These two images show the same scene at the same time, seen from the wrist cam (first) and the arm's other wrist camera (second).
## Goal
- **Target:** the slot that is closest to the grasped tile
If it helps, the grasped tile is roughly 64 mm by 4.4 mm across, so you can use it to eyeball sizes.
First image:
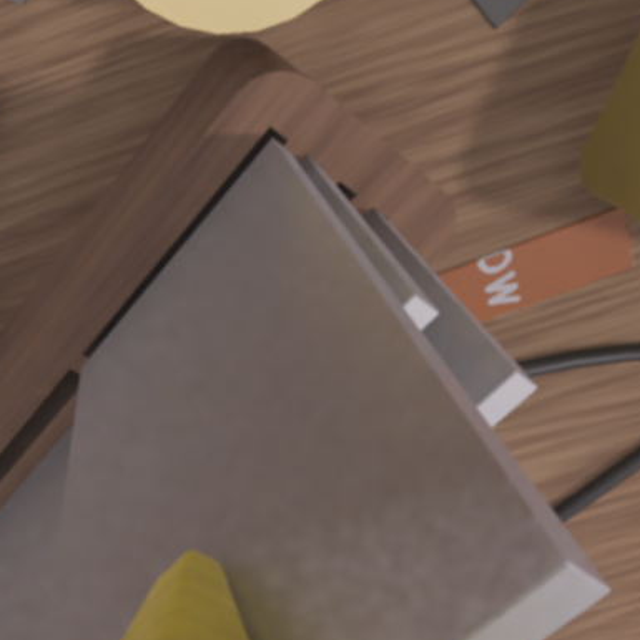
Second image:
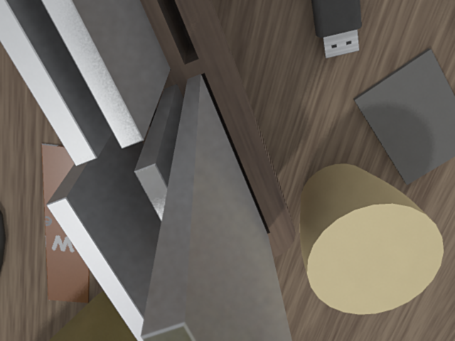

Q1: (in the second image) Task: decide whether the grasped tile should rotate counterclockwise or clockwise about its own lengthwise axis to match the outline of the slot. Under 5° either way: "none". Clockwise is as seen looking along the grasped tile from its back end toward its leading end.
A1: none
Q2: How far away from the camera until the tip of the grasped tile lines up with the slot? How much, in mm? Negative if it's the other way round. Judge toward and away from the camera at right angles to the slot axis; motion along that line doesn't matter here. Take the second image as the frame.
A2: 0.9
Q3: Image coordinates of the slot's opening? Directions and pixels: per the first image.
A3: (178, 254)
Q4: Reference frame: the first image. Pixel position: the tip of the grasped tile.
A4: (178, 266)
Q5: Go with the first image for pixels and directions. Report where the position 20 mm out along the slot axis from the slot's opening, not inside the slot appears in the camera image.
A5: (183, 299)
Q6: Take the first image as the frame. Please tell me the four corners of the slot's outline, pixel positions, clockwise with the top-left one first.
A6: (270, 125), (288, 140), (99, 365), (81, 354)
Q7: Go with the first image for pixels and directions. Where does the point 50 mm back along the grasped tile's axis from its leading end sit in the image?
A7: (197, 418)
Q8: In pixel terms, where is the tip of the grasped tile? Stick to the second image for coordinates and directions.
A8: (231, 164)
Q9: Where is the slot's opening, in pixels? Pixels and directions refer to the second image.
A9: (234, 162)
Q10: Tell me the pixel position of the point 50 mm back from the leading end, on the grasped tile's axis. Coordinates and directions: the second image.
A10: (243, 257)
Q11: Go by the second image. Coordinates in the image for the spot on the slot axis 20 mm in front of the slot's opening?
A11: (237, 190)
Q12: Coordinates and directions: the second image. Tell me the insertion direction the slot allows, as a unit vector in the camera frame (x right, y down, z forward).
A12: [-0.04, -0.43, 0.90]
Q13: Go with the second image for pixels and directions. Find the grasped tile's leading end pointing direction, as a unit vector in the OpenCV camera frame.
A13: [-0.04, -0.43, 0.90]
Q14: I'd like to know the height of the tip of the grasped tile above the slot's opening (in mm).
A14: 3.2 mm
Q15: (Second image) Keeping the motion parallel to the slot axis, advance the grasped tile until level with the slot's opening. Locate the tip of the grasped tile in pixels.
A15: (231, 160)
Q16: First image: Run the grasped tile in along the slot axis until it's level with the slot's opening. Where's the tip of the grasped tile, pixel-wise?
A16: (177, 260)
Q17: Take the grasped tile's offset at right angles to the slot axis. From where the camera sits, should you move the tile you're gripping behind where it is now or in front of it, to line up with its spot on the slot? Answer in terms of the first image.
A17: In front
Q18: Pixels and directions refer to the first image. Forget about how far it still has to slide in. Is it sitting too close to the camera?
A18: No
